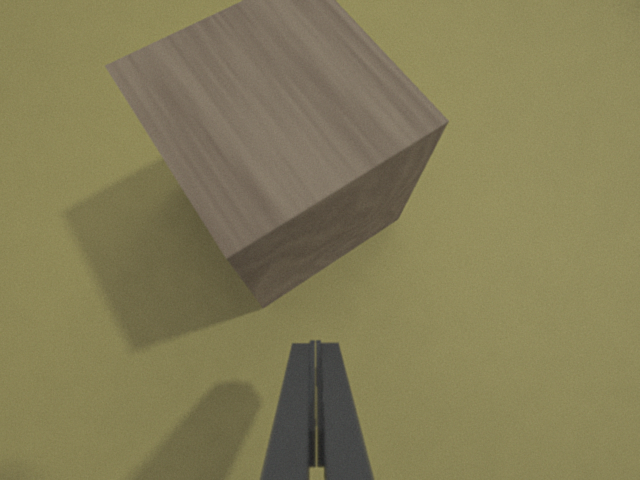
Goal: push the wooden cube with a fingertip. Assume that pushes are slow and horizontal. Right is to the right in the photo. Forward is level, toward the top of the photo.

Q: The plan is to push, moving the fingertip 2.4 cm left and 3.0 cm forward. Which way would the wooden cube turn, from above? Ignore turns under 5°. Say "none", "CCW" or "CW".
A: CW

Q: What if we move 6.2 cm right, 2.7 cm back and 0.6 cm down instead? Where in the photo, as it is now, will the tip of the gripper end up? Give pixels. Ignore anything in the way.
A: (563, 467)

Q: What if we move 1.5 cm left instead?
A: (256, 355)

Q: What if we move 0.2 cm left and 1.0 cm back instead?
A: (309, 399)

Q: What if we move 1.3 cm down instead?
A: (315, 358)

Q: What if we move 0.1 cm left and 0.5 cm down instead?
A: (311, 356)
